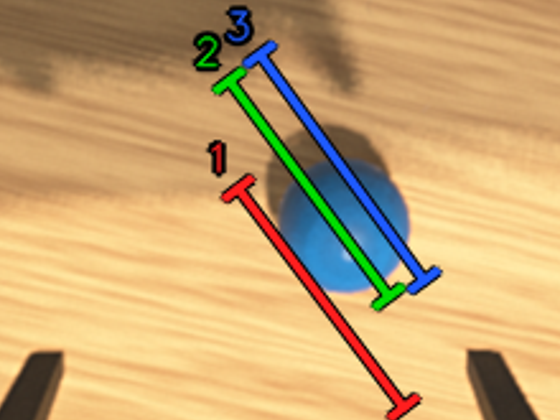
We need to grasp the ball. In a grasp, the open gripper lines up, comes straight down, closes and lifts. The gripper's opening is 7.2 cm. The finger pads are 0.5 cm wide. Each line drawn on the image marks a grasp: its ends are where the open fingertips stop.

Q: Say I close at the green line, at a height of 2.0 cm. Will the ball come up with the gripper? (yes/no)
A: yes
